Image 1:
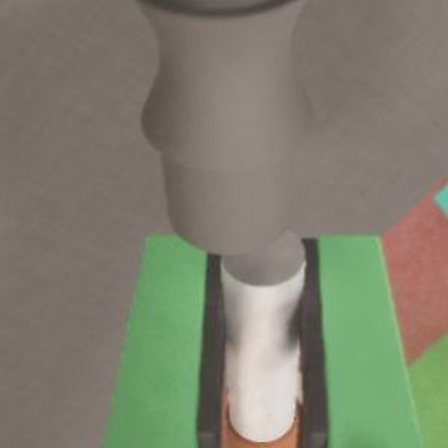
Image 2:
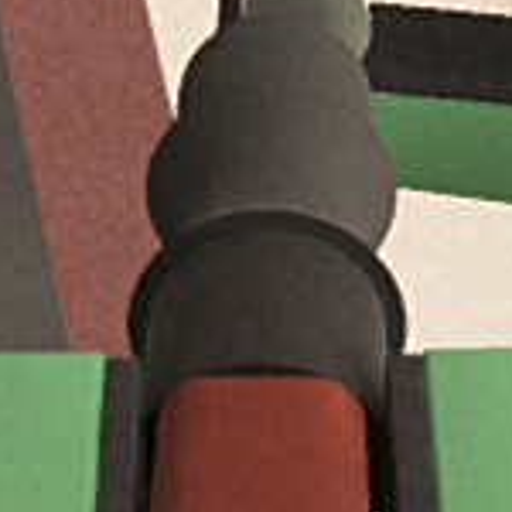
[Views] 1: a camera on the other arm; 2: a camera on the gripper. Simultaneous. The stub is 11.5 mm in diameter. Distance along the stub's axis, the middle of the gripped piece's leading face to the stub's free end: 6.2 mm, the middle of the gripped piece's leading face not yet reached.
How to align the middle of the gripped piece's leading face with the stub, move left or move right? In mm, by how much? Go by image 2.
Right, 3.0 mm

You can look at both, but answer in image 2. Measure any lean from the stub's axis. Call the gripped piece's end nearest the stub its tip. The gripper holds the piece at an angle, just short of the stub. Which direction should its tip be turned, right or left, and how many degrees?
Left, 1.6 degrees

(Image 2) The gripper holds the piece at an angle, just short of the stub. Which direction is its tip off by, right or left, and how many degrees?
Right, 1.6 degrees

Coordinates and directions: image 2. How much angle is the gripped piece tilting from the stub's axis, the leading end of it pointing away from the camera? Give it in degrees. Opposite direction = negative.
-0.2

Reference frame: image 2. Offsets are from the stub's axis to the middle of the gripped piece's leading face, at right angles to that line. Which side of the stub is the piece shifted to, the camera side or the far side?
The far side, 3.7 mm.
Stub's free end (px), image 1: (262, 254)
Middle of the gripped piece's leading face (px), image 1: (231, 209)
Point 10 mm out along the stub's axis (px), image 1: (263, 202)
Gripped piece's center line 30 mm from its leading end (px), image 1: (222, 4)
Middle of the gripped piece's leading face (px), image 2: (274, 102)
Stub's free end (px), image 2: (306, 29)
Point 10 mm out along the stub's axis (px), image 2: (309, 82)
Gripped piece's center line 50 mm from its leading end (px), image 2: (262, 466)
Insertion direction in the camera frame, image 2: [-0.02, -0.60, 0.80]
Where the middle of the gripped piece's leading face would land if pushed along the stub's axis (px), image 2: (273, 69)
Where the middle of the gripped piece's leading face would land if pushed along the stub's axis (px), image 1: (233, 240)

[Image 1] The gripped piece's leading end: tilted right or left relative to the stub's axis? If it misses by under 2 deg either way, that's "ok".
ok
